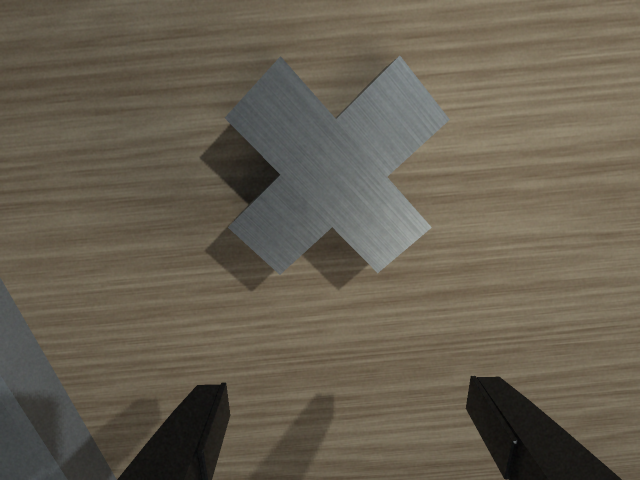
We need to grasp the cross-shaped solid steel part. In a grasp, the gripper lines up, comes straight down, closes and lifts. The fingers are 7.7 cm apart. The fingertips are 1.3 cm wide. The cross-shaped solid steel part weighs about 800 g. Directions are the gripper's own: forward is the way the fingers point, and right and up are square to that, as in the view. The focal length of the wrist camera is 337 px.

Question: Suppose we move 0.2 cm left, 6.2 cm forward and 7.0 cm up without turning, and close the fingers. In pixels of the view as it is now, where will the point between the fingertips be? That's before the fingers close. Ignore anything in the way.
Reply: (331, 157)

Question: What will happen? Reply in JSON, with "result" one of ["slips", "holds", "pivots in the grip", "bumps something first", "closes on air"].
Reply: {"result": "holds"}

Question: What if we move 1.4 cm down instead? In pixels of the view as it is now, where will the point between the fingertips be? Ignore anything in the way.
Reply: (348, 428)

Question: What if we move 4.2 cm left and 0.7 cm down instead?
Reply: (220, 415)
